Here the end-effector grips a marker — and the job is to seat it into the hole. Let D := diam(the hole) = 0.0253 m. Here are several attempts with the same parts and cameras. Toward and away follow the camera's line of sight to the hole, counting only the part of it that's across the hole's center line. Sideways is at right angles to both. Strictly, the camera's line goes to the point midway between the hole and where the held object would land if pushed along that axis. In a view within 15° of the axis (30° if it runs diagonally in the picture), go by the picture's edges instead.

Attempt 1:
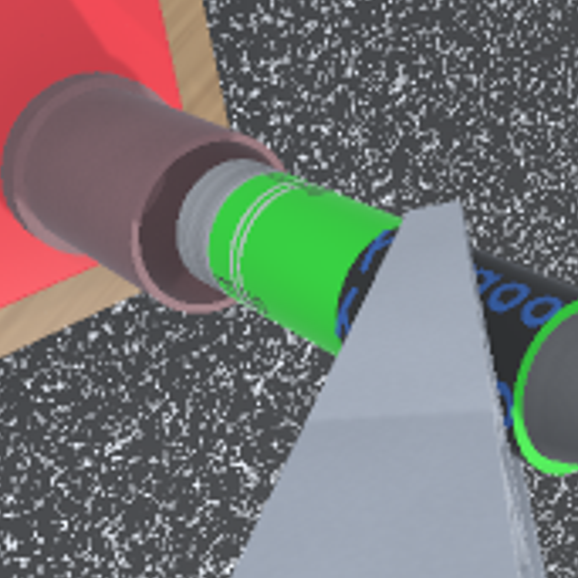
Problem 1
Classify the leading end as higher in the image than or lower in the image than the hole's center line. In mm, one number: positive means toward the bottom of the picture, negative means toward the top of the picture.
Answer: -1.2

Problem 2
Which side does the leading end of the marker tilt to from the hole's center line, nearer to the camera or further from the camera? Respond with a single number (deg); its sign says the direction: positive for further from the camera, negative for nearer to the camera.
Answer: 0

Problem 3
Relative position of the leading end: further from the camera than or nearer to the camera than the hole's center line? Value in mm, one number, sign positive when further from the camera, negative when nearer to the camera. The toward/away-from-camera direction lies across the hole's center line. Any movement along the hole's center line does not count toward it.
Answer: -1.7

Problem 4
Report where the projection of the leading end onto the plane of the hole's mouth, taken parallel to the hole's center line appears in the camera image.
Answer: [210, 210]

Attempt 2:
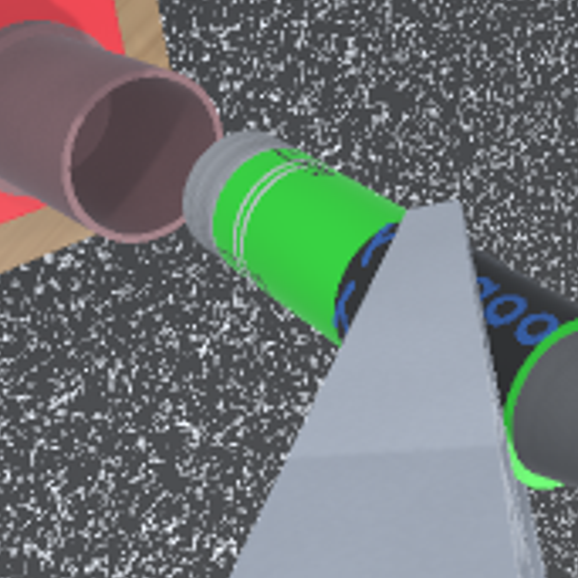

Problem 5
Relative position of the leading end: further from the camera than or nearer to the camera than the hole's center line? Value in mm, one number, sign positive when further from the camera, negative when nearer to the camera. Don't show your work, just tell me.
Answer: 4.9

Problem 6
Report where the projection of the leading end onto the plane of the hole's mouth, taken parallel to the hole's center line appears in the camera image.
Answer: [172, 161]

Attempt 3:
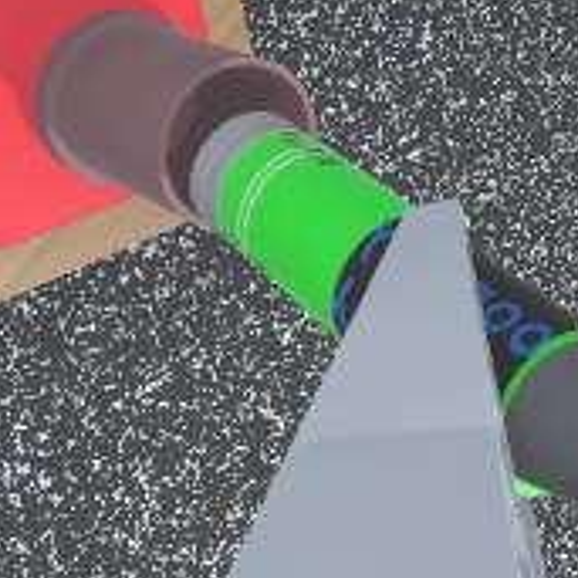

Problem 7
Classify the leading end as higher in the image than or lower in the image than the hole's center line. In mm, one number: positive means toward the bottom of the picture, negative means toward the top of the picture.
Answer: 3.1

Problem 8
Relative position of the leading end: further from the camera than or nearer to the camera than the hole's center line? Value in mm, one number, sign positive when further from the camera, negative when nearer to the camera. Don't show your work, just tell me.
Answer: -2.8

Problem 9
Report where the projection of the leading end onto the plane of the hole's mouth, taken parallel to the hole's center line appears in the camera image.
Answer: [217, 157]
